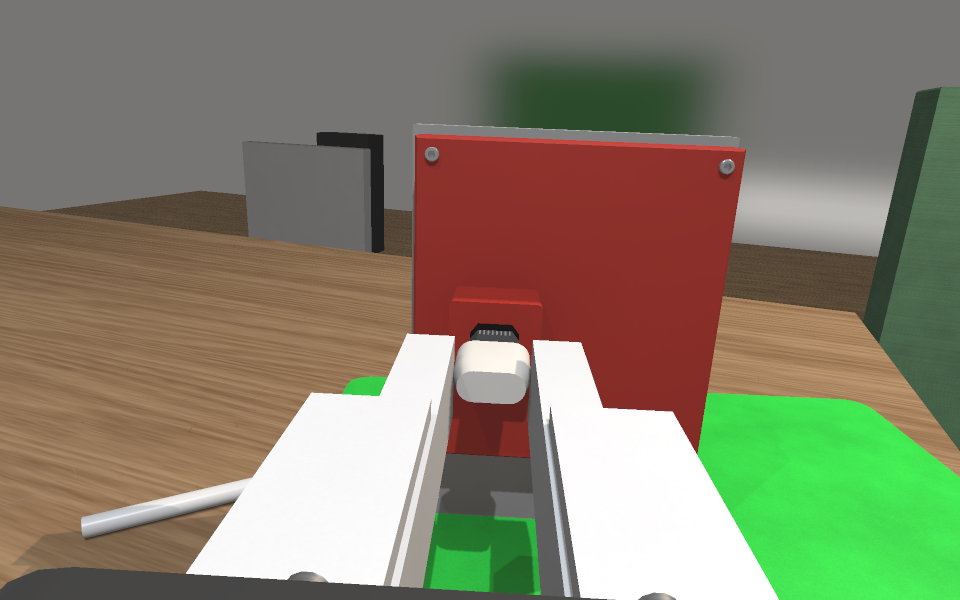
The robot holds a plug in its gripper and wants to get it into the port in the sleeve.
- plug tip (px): [494, 341]
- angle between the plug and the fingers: 1°
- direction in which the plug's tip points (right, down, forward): [0.05, -0.28, 0.96]
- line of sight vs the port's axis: 20°
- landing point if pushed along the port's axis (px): [494, 335]
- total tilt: 0°
